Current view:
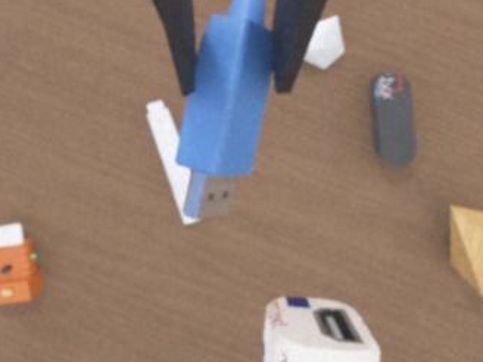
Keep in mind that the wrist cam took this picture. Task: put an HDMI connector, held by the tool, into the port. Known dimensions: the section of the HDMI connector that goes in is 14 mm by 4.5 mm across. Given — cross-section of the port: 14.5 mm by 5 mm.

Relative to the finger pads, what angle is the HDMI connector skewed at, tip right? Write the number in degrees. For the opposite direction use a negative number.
-14
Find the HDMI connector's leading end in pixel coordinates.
(203, 213)
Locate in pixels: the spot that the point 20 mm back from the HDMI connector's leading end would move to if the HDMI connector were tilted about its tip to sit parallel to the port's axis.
(213, 113)
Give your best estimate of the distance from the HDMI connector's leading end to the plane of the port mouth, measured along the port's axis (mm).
18.5
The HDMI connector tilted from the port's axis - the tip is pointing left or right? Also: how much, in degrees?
7° left
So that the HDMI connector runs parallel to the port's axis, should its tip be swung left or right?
Right
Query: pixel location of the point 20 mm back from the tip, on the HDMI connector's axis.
(225, 115)
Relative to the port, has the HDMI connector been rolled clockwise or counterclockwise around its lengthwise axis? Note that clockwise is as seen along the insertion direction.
Clockwise
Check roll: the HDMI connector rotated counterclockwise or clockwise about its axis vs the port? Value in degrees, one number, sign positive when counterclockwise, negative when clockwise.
-28
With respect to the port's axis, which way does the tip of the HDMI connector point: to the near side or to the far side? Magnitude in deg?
1° to the near side
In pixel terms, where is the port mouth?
(335, 323)
